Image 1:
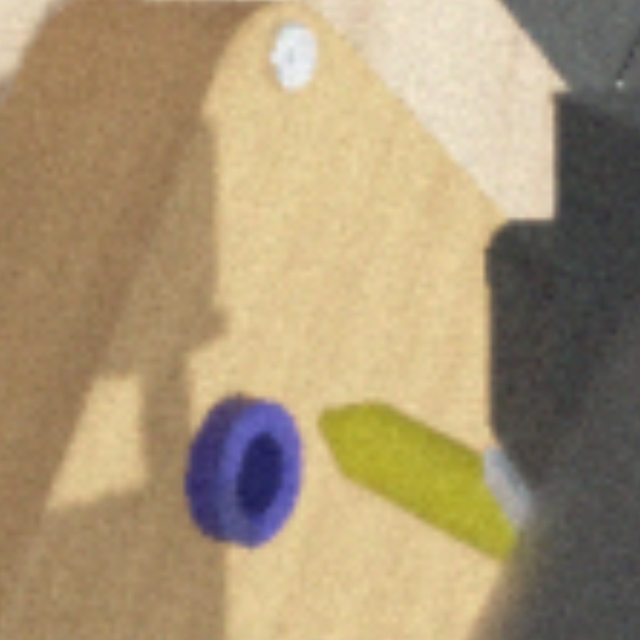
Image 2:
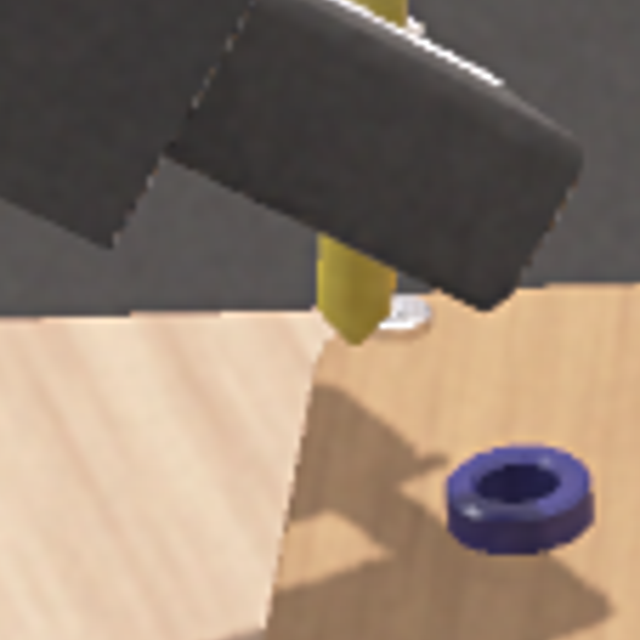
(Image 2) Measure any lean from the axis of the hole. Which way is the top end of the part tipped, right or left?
It's tipped right.

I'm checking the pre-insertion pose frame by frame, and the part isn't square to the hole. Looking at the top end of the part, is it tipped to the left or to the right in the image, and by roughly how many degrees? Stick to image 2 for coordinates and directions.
To the right, about 5.9°

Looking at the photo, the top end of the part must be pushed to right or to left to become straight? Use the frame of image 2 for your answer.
left

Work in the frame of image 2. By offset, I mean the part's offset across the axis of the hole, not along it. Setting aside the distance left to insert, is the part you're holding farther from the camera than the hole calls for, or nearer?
Farther

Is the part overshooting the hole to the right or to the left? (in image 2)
left

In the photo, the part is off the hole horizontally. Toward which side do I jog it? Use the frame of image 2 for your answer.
The right side

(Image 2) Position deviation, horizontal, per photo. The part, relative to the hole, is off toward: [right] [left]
Left

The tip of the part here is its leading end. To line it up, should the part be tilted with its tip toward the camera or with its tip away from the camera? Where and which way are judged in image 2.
Tilt it 13.5° with its tip toward the camera.

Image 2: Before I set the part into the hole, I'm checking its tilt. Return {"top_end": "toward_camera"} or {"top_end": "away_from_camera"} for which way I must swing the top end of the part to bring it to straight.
{"top_end": "away_from_camera"}

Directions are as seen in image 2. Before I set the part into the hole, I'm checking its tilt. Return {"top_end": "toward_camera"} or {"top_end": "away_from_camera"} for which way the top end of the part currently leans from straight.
{"top_end": "toward_camera"}
